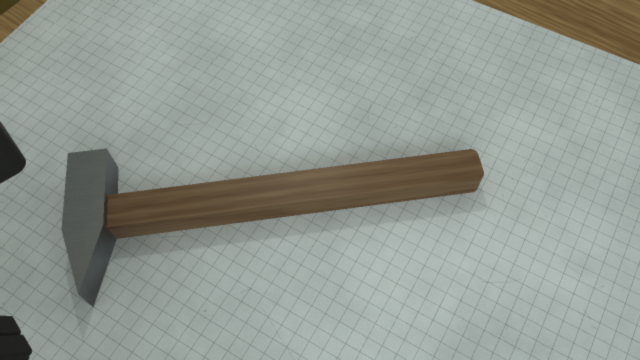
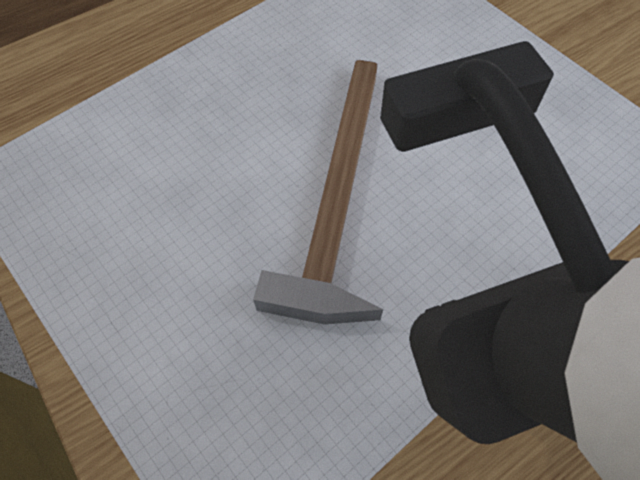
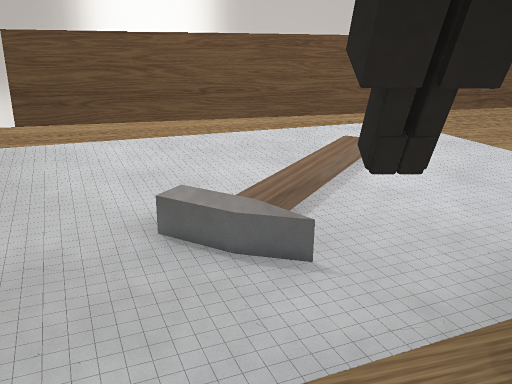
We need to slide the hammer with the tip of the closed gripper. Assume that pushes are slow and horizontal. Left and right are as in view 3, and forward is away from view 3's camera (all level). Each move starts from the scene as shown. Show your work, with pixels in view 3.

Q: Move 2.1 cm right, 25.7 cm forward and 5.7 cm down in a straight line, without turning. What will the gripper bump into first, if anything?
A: Path of the gripper's tip: (390, 158) to (333, 149)
Height above the table: 6.3 cm to 0.6 cm
After 19.1 cm, a finger hits the hammer at (333, 157).
Answer: The hammer

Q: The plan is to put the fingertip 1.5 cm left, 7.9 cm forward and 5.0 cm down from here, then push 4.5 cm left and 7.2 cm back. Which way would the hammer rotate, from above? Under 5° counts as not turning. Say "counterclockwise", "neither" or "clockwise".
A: Center of mass: (238, 211)
Path: (320, 206) to (243, 260)
Looking along the push, its line passes 3.8 cm left of the center of mass.
Pushing on the left turns it clockwise.
Answer: clockwise

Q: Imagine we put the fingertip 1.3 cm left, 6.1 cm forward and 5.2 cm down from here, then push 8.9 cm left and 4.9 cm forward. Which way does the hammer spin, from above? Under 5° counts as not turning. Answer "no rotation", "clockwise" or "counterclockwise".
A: Center of mass: (238, 211)
Path: (328, 219) to (184, 190)
Looking along the push, its line passes 1.6 cm right of the center of mass.
Pushing on the right turns it counterclockwise.
Answer: counterclockwise

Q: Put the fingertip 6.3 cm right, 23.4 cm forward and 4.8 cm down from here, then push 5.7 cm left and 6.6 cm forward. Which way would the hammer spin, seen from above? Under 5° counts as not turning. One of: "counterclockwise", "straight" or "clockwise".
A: Center of mass: (238, 211)
Path: (383, 146) to (312, 131)
Looking along the push, its line passes 20.3 cm right of the center of mass.
Pushing on the right turns it counterclockwise.
Answer: counterclockwise
